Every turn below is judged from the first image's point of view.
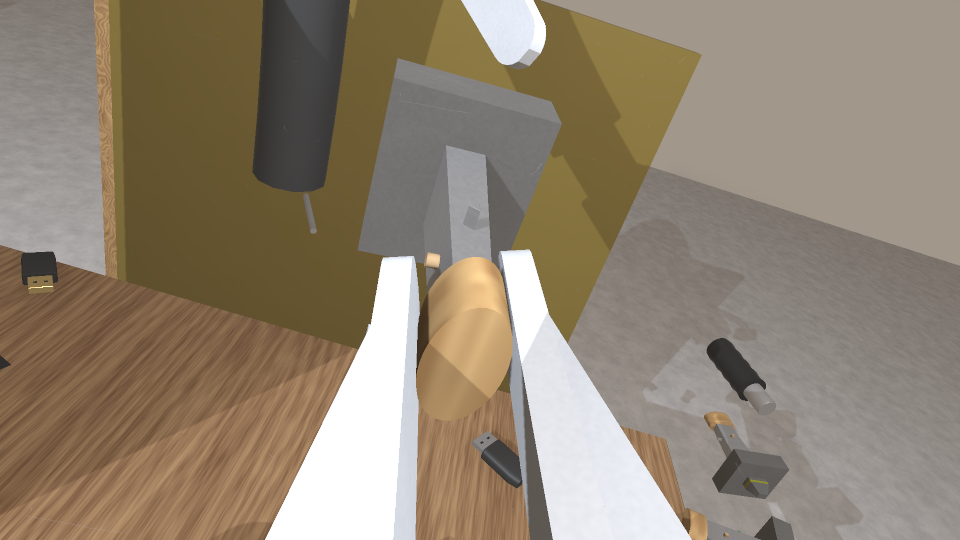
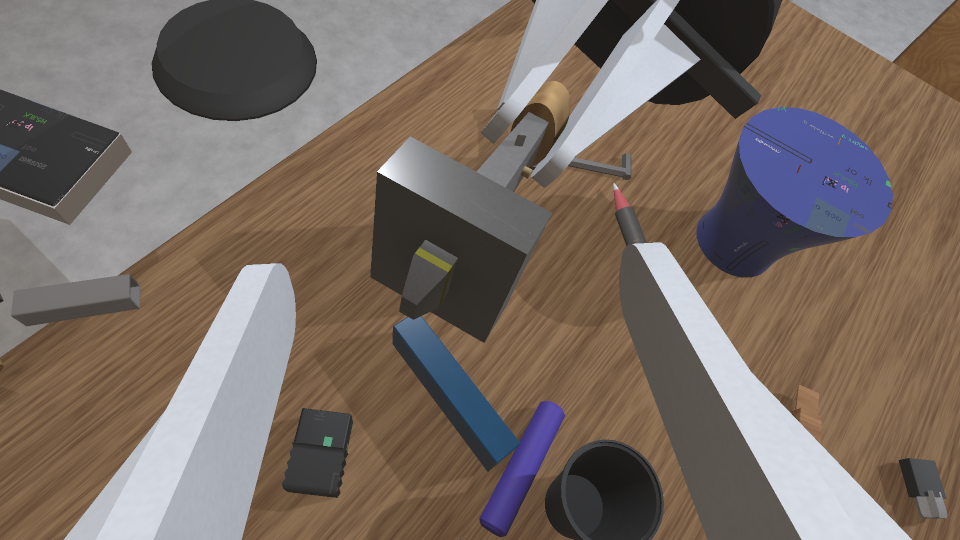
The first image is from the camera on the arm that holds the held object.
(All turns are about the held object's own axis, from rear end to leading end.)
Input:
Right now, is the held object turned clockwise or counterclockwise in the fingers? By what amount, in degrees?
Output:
18 deg clockwise
